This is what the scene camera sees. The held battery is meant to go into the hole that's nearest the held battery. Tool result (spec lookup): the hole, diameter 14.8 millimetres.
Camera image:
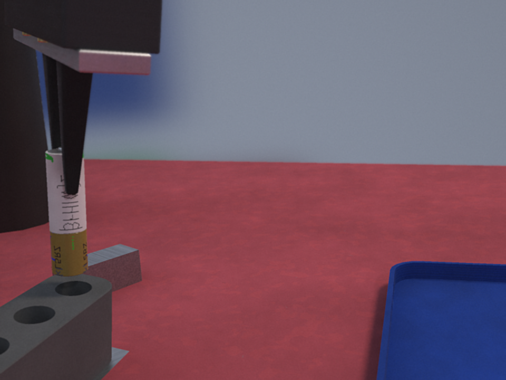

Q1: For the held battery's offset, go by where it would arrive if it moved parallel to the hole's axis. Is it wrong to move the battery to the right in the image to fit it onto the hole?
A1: No

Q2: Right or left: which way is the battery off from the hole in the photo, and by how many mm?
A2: Left, 1.3 mm

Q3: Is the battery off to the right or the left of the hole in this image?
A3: The left

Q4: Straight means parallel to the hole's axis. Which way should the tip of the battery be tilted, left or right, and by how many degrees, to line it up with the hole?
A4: Left, 2 degrees

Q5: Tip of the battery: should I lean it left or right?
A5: Left.
